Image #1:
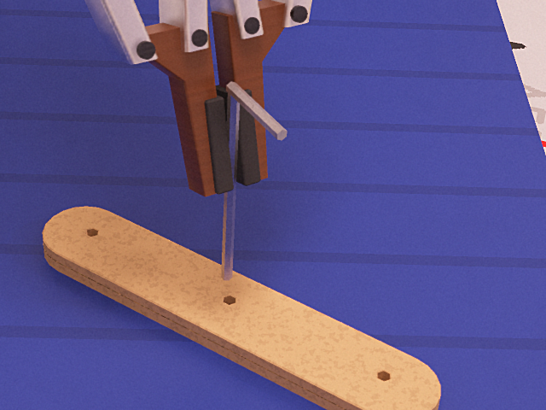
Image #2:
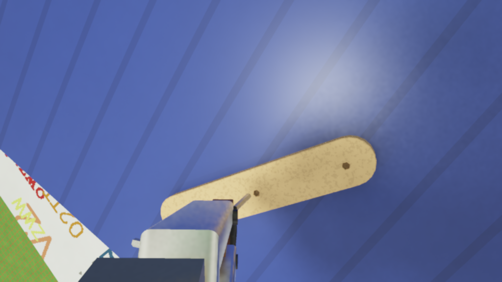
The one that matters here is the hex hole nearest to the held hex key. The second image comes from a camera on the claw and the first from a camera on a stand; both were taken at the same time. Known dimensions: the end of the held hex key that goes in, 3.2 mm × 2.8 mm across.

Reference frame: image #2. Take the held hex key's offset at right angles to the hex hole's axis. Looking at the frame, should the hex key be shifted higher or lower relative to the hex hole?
Lower

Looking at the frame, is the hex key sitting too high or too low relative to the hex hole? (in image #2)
Too high

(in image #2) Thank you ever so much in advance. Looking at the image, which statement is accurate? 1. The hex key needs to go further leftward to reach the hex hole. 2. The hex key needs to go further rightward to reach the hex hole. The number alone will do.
2

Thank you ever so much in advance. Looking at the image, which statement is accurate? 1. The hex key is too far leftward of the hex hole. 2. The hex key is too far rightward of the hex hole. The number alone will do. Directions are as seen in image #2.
1

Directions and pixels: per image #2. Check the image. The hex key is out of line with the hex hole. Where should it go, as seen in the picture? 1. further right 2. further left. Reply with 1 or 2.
1
